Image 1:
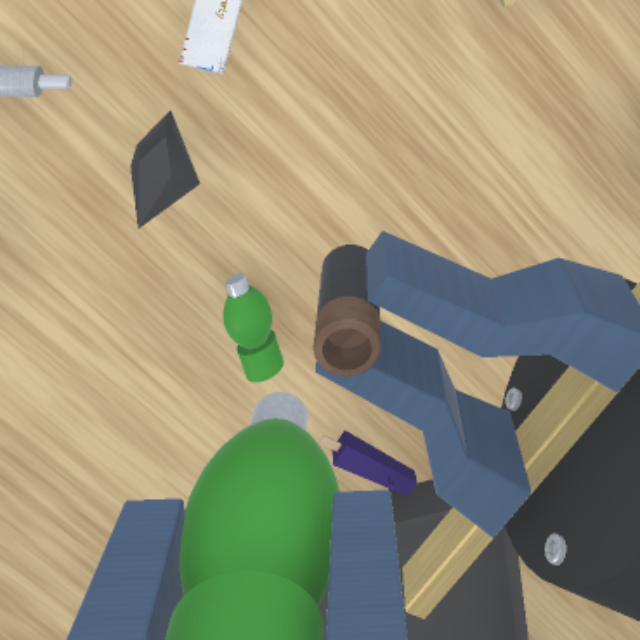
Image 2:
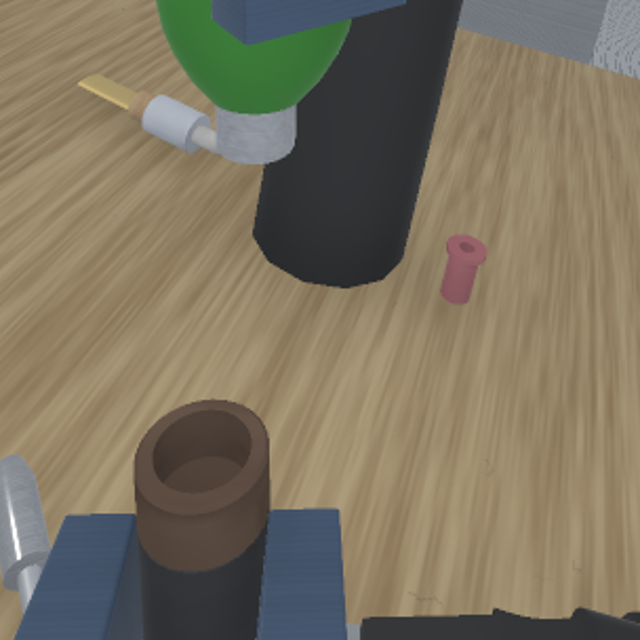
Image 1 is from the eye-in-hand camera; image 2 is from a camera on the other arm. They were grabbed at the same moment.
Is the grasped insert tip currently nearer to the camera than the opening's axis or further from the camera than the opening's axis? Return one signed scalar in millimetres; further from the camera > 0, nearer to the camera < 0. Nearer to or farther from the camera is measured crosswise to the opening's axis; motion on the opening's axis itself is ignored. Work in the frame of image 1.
-9
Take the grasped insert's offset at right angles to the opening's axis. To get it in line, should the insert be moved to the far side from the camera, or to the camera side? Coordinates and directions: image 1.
To the far side from the camera, 9 mm.
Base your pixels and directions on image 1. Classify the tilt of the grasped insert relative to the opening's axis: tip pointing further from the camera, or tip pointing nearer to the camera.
Further
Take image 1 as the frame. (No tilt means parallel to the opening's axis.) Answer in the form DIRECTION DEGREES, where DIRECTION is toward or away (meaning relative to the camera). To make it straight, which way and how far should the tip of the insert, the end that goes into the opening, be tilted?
toward 2
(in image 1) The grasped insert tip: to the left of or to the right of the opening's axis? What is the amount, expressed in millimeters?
Left, 10 mm
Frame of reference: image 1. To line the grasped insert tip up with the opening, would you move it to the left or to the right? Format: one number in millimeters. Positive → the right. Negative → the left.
10
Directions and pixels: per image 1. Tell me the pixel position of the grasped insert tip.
(280, 413)
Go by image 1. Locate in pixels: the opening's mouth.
(347, 349)
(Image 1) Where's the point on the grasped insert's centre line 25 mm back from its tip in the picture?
(252, 596)
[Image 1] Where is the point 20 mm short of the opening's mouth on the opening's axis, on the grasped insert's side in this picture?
(343, 443)
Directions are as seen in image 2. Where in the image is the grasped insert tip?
(255, 145)
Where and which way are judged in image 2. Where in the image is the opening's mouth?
(202, 449)
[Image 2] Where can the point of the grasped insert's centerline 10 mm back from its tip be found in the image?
(257, 51)
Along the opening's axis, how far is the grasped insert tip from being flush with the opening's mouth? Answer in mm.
24 mm
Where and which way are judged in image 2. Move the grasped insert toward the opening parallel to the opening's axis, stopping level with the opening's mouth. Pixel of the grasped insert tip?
(258, 346)
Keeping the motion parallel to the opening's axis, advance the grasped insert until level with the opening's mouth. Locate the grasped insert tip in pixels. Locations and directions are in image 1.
(297, 303)
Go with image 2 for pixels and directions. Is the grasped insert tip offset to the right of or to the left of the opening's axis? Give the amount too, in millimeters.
Right, 6 mm
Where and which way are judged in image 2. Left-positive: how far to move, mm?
6 mm
